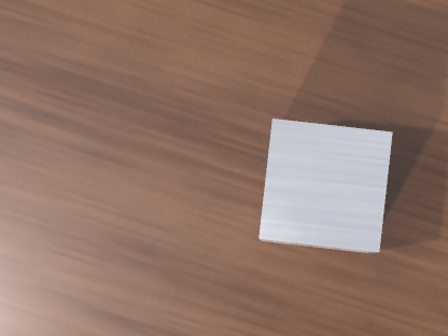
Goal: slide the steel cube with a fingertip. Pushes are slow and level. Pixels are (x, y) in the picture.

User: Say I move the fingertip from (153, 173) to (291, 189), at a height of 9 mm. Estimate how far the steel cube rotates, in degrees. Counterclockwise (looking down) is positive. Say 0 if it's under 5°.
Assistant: 0

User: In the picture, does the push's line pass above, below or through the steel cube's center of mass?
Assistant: Through it

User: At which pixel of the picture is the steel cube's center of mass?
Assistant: (322, 190)
